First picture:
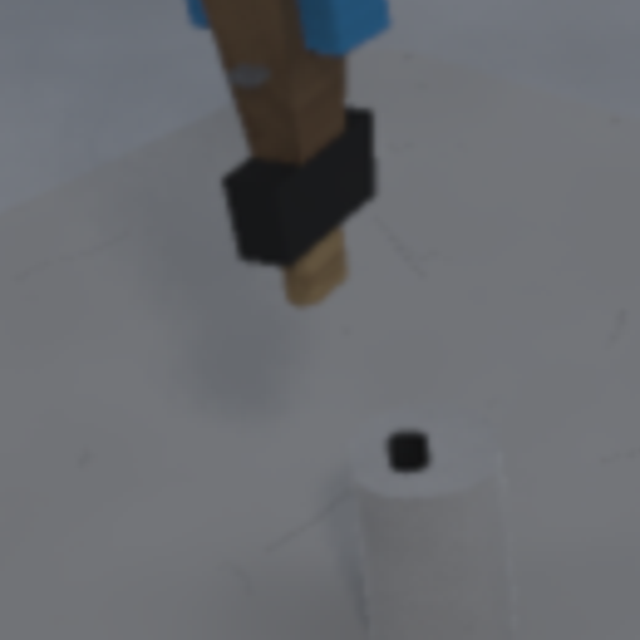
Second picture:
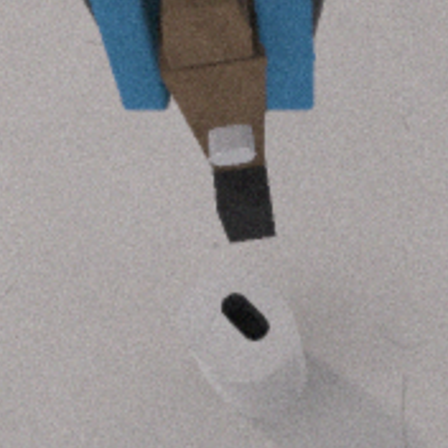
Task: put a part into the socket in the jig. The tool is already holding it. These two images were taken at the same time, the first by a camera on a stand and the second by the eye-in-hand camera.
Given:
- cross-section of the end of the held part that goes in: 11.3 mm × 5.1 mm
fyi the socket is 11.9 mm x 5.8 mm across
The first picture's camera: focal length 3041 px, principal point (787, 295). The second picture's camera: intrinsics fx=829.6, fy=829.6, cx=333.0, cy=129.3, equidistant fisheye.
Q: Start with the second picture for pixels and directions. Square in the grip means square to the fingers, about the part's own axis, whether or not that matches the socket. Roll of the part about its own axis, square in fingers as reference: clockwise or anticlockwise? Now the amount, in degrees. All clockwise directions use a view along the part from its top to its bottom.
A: 9° anticlockwise

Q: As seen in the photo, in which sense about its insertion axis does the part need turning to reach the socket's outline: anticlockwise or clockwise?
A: anticlockwise

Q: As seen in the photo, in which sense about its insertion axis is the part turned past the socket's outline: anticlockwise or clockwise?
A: clockwise

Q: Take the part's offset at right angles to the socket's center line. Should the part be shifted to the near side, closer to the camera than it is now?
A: Yes

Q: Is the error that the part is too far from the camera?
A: Yes

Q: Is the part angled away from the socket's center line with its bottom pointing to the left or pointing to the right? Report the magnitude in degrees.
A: 1° left

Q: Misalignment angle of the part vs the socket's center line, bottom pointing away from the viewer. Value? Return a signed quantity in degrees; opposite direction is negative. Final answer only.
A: 0
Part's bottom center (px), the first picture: (317, 288)
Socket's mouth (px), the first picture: (408, 451)
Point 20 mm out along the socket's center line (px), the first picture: (395, 324)
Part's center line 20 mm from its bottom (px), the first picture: (299, 151)
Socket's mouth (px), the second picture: (244, 316)
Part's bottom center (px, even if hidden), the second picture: (251, 206)
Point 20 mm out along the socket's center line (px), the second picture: (230, 276)
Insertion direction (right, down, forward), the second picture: [0.04, 0.56, 0.83]
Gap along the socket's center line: 29 mm
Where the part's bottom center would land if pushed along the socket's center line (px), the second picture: (268, 273)
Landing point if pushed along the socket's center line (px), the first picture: (339, 474)
